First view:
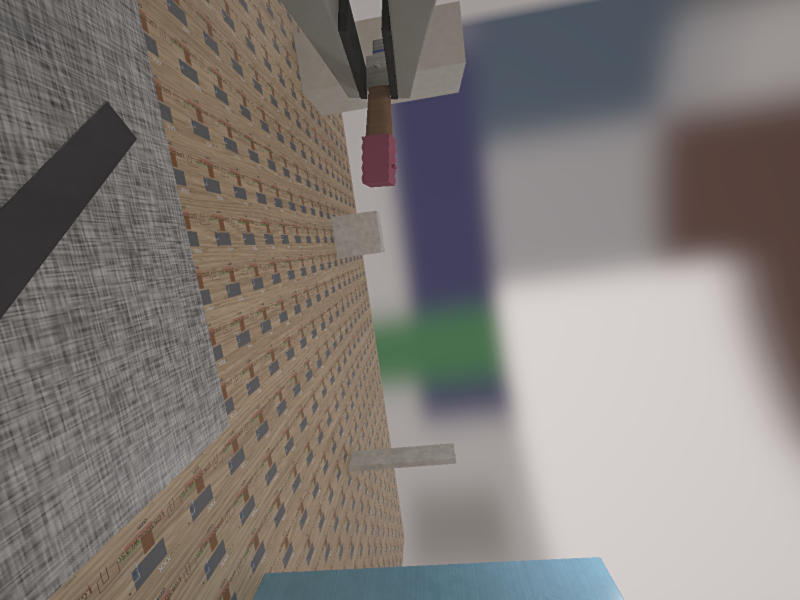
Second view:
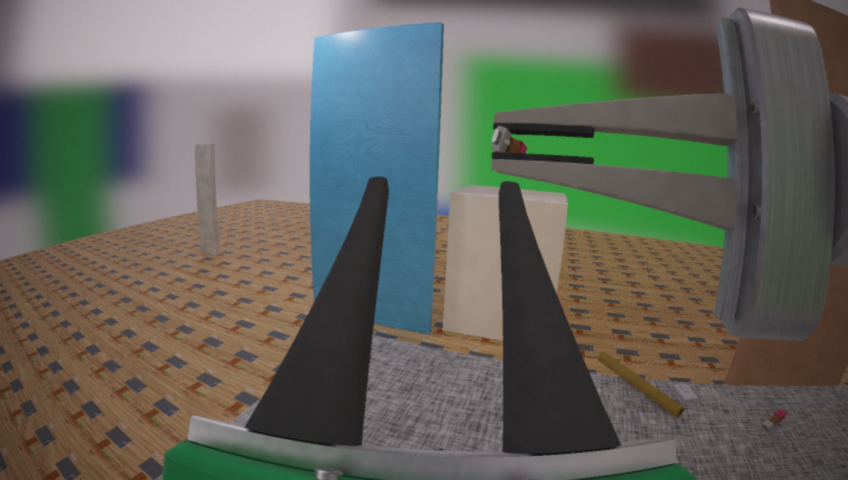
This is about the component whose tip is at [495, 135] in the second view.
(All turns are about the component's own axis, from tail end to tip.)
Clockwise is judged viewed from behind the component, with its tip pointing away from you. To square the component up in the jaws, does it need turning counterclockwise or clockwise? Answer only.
Clockwise
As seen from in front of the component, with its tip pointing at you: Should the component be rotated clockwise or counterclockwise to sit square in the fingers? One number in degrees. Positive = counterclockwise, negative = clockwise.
+16
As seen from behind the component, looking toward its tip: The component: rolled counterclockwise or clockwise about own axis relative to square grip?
Counterclockwise
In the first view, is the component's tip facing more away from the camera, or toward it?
Away
